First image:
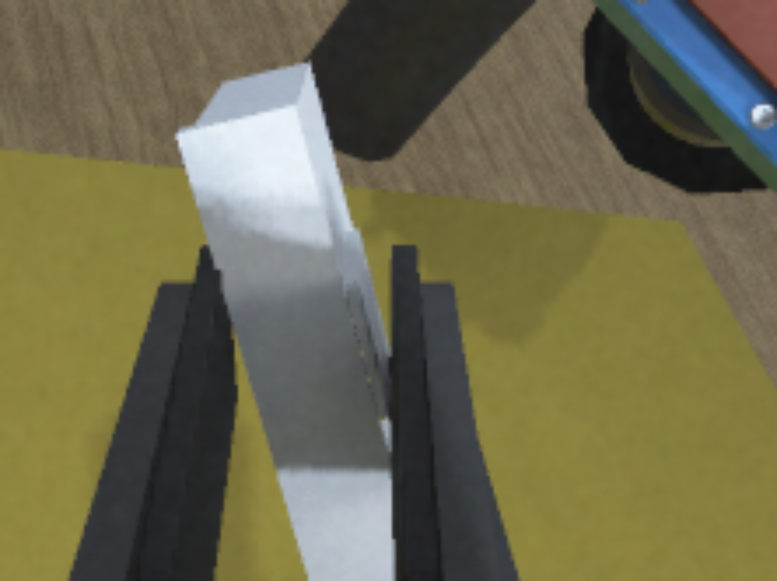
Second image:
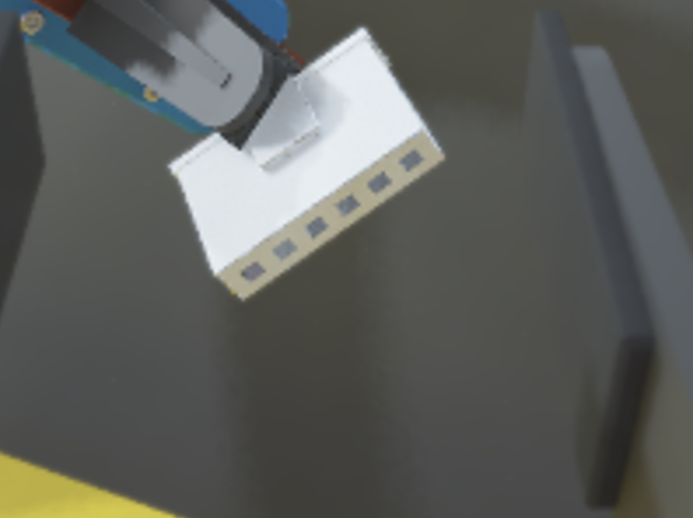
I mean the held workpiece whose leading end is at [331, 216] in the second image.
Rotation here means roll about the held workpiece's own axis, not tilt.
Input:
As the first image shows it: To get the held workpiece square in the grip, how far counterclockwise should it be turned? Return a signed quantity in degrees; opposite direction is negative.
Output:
-14

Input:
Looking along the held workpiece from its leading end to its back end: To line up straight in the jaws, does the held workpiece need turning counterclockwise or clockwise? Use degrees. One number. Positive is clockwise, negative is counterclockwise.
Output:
-14

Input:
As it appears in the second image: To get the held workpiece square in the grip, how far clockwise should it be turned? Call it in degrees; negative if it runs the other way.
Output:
-14

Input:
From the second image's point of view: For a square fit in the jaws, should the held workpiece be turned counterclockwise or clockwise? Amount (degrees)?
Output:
14 degrees counterclockwise
